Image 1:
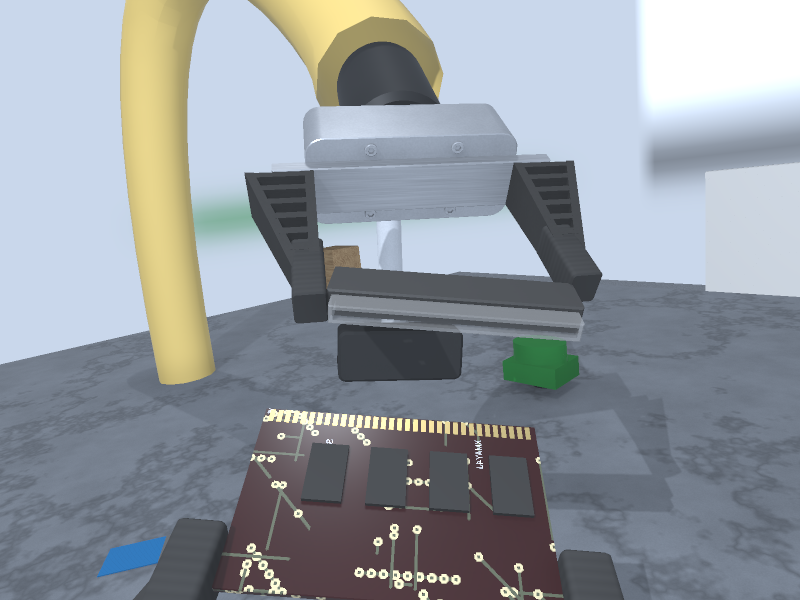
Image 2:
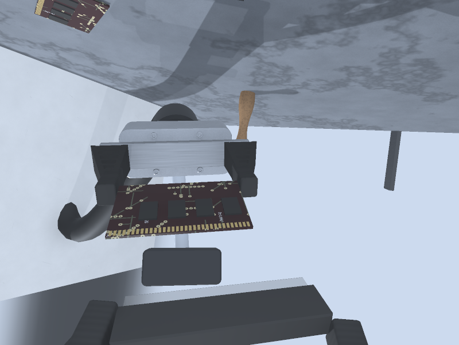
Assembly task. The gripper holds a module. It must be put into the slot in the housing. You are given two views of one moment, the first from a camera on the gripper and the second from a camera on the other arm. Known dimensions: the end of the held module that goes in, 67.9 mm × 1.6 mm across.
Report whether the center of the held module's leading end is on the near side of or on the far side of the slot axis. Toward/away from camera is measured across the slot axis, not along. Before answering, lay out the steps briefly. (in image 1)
Leading end at (400, 419), slot at (454, 324)
Gap along the axis ≈ 25.2 mm
Pushed straight in, it lands at (404, 362)
Its miss has a component of 39.2 px to the far side
Scale that way ≈ 2.93 px/mm
Offset = 39.2 / 2.93 = 13.4 mm
Answer: Far side
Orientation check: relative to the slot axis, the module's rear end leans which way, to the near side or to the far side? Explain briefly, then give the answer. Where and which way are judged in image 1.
If it were straight, the module would be seen about 40° from end-on
It's seen about 53° from end-on
Its rear end leans 53 - 40 = 13° to the far side, so its leading end points to the near side
Answer: Far side
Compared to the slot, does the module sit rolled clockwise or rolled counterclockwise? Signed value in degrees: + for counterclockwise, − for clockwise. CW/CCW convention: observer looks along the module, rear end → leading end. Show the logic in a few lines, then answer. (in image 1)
Across its leading end, its midline runs from (272, 410) to (528, 428)
Matched to the slot, that would run from (272, 410) to (528, 428)
So it's rolled about 0°
Answer: 0
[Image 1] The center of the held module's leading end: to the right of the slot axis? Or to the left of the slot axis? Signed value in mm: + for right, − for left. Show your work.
Leading end at (400, 419), slot at (454, 324)
Gap along the axis ≈ 25.2 mm
Pushed straight in, it lands at (404, 362)
Its miss has a component of 49.9 px left
Scale that way ≈ 3.46 px/mm
Offset = 49.9 / 3.46 = 14.4 mm
Answer: -14.4
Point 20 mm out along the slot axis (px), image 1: (457, 364)
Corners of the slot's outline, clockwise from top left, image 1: (332, 310), (579, 328), (576, 338), (332, 319)
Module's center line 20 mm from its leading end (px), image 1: (395, 491)
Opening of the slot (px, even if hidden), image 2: (218, 291)
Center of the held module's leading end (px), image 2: (182, 232)
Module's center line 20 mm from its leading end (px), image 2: (180, 207)
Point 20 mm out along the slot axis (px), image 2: (212, 263)
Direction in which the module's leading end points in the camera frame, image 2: [0.16, 0.49, -0.86]
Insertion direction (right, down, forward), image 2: [0.18, 0.29, -0.94]
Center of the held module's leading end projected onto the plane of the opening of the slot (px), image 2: (184, 264)
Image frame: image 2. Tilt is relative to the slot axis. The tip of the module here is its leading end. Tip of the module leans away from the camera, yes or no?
Yes
